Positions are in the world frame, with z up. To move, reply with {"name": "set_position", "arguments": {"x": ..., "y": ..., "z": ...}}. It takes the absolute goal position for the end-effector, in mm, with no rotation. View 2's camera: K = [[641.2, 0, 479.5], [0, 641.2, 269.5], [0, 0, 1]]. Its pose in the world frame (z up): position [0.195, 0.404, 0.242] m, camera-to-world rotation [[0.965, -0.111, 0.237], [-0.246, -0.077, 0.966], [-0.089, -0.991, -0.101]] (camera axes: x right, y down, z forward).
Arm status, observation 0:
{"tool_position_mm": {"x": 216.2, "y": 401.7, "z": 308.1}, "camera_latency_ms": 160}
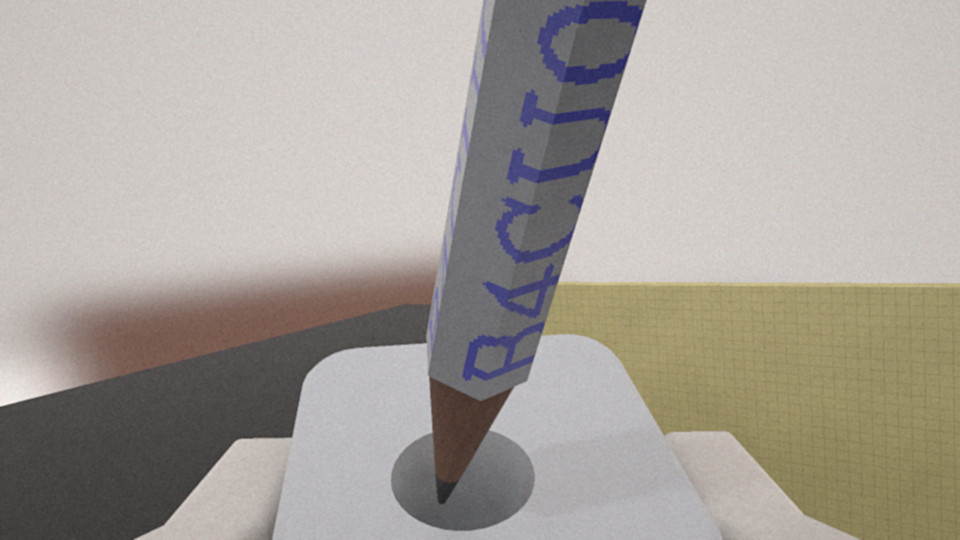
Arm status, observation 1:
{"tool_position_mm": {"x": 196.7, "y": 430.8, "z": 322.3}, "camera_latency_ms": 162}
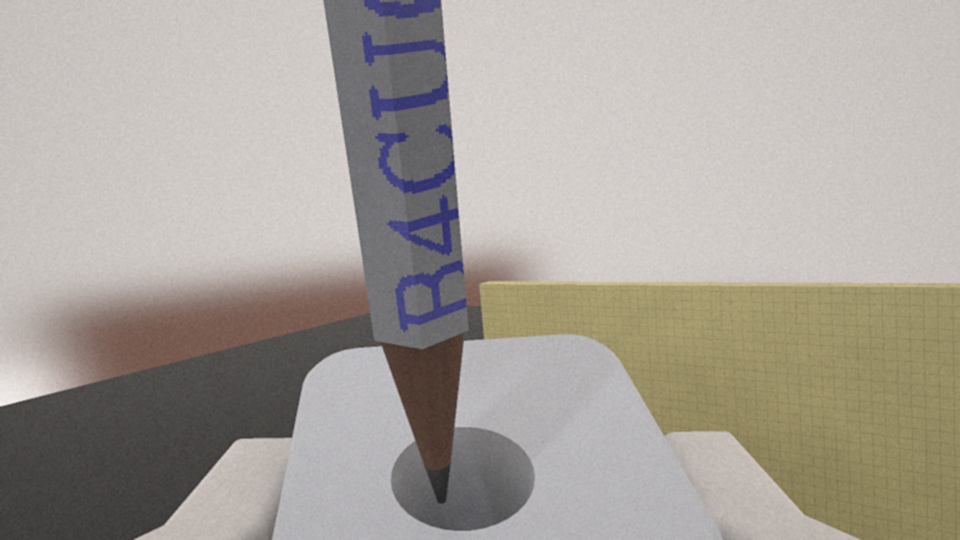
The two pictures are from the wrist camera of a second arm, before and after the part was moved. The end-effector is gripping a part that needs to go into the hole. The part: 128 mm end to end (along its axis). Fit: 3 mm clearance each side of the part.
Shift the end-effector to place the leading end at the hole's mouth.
{"name": "set_position", "arguments": {"x": 199.6, "y": 433.9, "z": 323.3}}
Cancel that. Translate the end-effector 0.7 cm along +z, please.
{"name": "set_position", "arguments": {"x": 196.7, "y": 430.8, "z": 329.3}}
